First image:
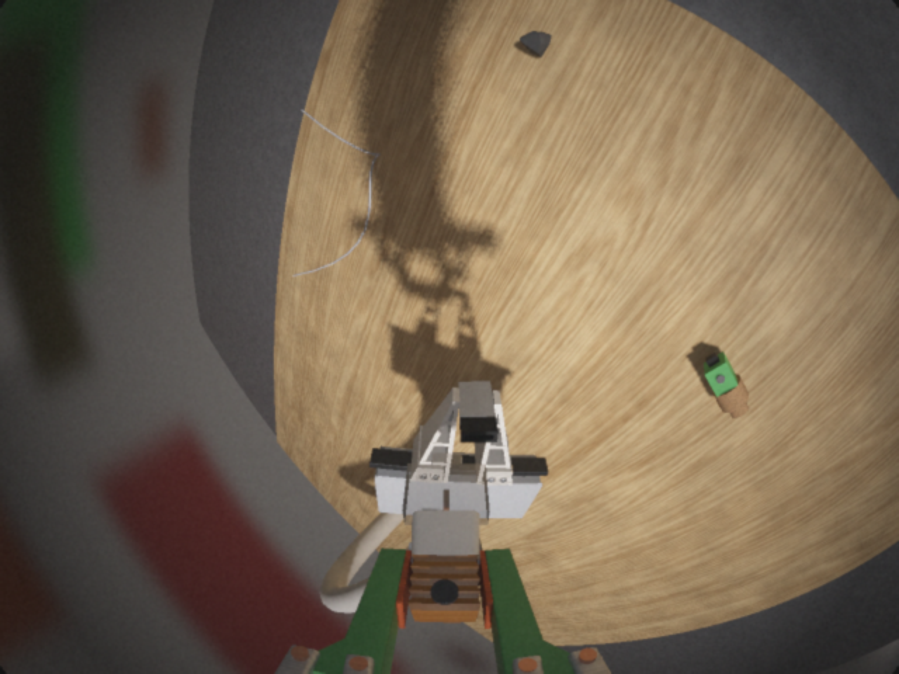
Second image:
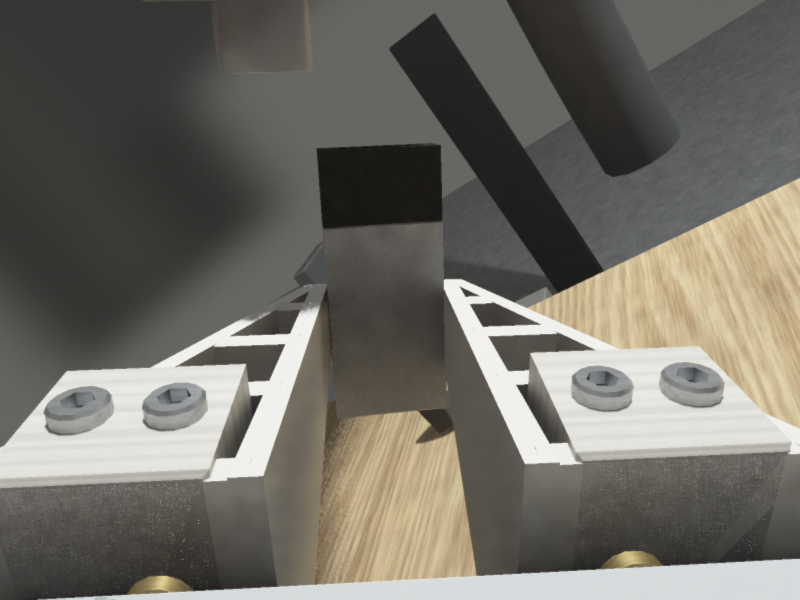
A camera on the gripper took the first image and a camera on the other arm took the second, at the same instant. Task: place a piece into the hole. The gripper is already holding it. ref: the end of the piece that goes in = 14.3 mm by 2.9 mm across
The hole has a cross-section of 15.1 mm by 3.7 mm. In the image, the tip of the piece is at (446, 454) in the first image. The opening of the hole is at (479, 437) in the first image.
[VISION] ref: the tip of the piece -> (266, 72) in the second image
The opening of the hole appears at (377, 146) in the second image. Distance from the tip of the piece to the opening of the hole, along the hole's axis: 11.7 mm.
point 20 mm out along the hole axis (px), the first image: (481, 466)
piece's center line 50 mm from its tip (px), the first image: (445, 547)
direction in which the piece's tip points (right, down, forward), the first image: [0.00, -0.48, 0.88]
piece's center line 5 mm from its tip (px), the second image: (263, 37)
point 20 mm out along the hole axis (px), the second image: (370, 11)
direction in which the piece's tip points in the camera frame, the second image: [0.04, 0.95, 0.30]
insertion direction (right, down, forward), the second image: [0.04, 0.96, 0.27]
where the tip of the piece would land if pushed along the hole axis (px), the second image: (273, 151)
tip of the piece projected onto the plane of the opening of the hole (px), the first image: (447, 437)

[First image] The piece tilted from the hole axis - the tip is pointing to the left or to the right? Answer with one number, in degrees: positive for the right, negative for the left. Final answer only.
0

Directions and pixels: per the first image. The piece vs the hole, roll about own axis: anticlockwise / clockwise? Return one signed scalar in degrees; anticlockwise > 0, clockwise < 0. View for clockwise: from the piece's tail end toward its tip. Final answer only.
0

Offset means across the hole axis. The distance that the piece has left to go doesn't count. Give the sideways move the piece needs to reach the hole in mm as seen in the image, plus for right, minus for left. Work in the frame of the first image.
+16.3 mm

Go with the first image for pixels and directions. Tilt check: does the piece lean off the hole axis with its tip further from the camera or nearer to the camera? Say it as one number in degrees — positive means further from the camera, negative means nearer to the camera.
-1
